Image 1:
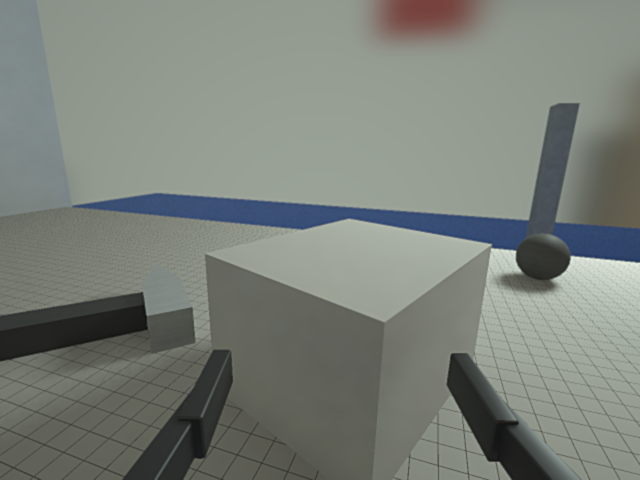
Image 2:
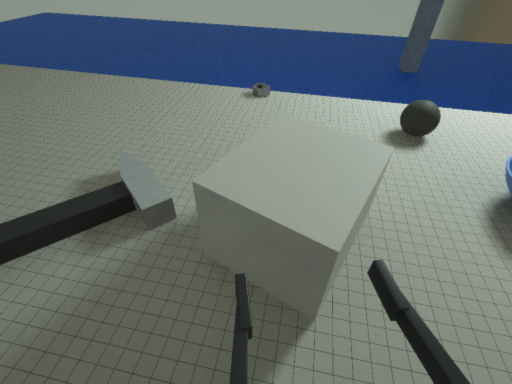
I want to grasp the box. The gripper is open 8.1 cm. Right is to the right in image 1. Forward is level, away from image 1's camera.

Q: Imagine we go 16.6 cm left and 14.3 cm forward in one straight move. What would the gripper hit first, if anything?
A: The box
